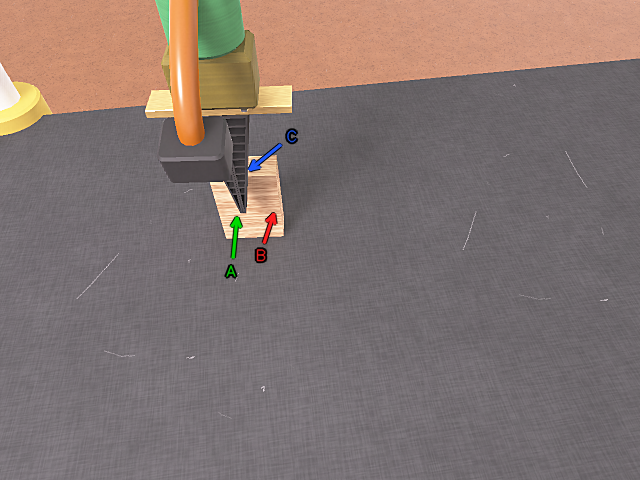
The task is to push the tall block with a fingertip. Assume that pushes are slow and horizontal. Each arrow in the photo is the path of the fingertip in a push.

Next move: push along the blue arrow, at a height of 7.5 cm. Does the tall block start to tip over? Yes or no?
Yes

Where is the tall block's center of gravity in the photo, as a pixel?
[249, 199]
